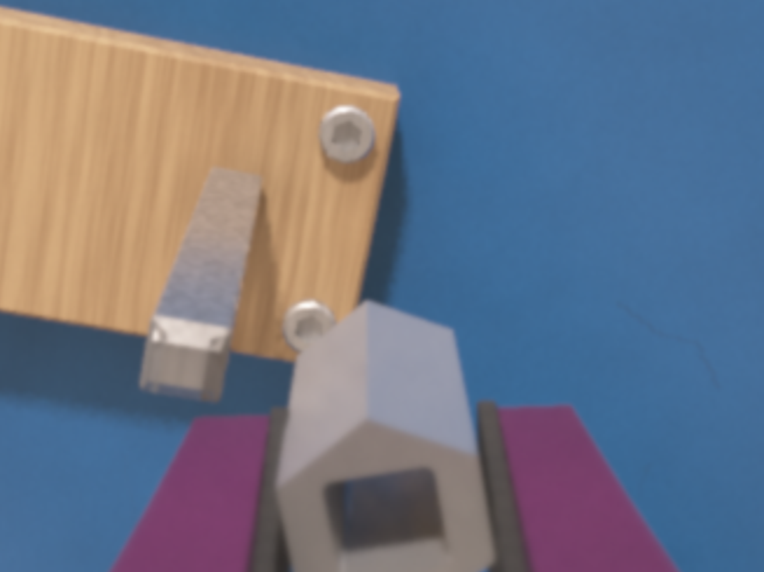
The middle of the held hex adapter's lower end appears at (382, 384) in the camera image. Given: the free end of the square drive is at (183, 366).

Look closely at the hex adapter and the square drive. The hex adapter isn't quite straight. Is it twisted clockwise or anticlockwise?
anticlockwise

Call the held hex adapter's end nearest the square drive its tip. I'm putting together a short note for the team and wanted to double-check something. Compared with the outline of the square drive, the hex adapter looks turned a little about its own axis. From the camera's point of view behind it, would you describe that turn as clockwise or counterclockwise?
Counterclockwise
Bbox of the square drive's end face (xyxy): [145, 329, 222, 402]
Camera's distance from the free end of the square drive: 10.3 cm
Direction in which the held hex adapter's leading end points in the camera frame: [-0.02, -0.30, 0.96]
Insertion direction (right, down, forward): [-0.06, -0.30, 0.95]
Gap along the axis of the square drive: 1.6 mm
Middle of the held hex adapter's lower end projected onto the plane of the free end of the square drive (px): (381, 376)
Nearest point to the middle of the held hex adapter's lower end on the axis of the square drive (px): (181, 373)
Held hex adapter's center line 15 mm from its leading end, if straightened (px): (392, 463)
